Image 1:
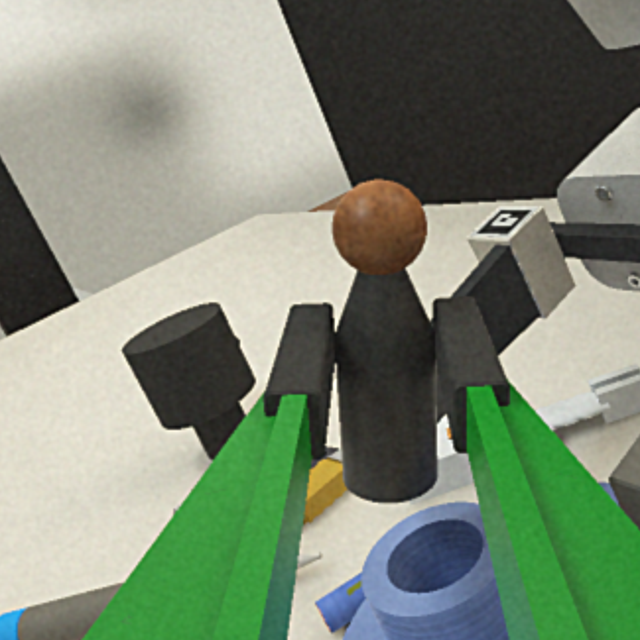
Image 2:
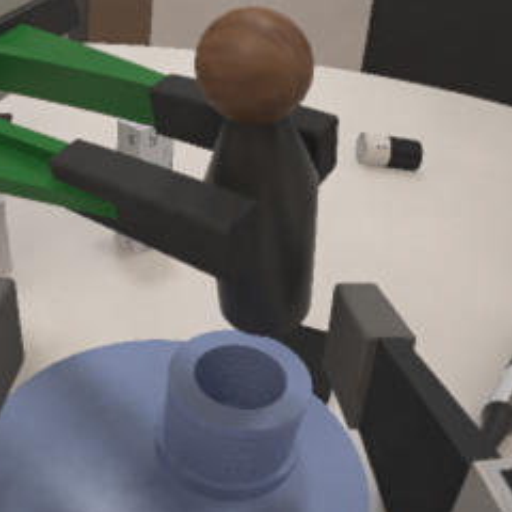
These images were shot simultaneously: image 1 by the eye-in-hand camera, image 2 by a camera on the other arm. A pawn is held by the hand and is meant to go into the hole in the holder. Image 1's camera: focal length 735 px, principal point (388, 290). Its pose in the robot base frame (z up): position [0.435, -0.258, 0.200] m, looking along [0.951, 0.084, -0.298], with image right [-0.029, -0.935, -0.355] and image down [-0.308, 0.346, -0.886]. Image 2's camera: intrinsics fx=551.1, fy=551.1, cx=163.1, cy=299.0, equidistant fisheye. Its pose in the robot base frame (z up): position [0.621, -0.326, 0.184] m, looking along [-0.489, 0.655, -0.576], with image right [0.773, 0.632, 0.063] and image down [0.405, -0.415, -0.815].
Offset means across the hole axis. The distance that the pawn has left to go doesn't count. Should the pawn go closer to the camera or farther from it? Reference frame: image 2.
Closer

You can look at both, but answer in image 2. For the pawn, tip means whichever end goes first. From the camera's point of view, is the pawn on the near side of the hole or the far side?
The far side.

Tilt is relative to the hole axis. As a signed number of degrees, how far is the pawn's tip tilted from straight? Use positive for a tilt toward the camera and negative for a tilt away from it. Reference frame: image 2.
-17°

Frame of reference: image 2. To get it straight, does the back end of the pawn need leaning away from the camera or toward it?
Away from the camera

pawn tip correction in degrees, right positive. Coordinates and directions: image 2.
-8

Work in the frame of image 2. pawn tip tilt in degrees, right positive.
8
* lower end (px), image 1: (390, 476)
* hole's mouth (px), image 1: (434, 554)
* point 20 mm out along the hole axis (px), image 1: (404, 484)
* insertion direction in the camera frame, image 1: [0.35, 0.89, 0.30]
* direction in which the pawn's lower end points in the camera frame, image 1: [0.04, 0.95, 0.32]
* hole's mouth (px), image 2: (240, 375)
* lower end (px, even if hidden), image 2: (265, 300)
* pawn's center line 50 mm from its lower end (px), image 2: (256, 104)
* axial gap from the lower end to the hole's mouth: 22.3 mm
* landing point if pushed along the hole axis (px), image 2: (249, 372)
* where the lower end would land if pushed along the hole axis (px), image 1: (424, 554)
